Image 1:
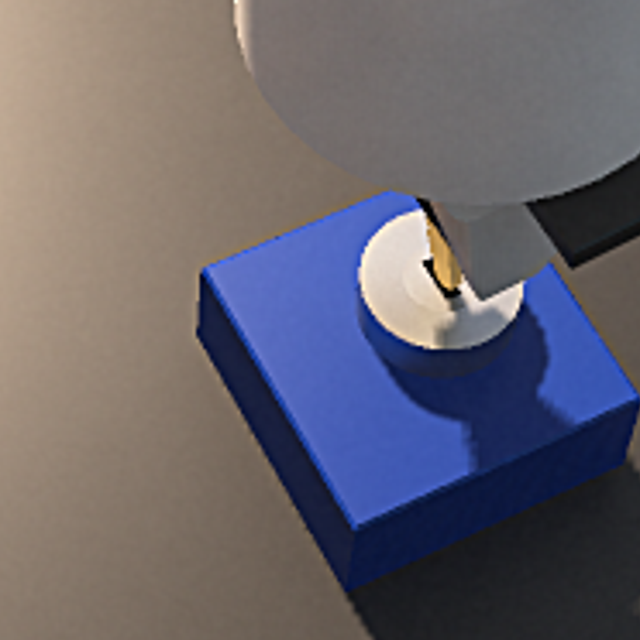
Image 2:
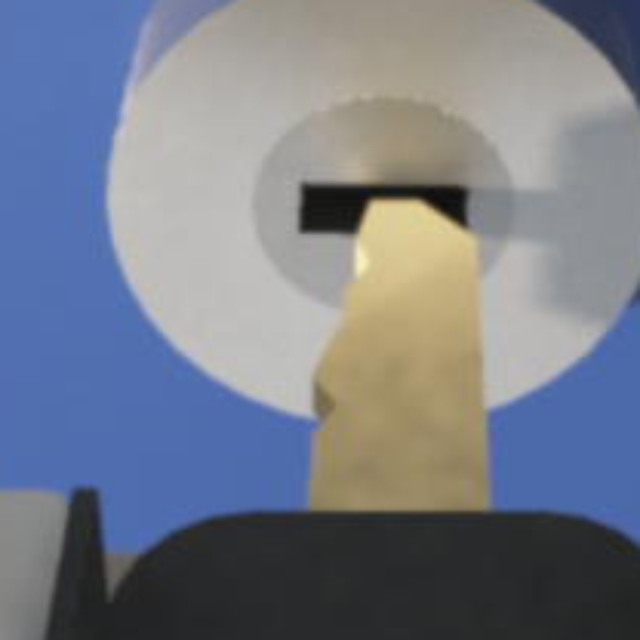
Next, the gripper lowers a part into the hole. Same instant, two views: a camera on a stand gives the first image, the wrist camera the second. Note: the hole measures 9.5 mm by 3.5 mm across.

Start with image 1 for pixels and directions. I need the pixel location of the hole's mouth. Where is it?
(441, 278)
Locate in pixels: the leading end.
(445, 276)
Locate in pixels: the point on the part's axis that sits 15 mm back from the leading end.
(443, 239)
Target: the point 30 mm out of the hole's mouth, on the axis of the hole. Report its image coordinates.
(457, 192)
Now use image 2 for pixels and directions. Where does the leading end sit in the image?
(395, 220)
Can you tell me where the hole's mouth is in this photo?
(383, 209)
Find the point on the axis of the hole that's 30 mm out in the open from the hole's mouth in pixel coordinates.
(379, 606)
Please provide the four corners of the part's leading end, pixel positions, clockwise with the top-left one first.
(371, 201), (419, 201), (418, 238), (371, 238)
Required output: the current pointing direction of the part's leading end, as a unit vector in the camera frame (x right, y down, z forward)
[0.00, -0.56, 0.83]
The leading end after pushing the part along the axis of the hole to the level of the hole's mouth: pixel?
(395, 206)
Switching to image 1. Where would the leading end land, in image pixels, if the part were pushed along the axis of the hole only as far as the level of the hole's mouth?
(444, 280)
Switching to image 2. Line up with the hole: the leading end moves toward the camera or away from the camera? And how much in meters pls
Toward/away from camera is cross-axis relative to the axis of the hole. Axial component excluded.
0.000 m
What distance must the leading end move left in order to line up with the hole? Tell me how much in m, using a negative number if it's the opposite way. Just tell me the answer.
0.001
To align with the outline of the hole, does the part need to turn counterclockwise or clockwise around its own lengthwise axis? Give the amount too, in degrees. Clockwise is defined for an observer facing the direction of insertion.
clockwise, 1.4°
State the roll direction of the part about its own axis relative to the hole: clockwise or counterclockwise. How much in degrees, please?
counterclockwise, 1.4°
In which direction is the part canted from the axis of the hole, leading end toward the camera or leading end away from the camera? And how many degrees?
toward, 7.7°
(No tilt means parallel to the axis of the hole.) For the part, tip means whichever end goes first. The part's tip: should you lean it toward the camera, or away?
away
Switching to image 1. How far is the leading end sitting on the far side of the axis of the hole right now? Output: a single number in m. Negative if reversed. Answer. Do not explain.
0.000
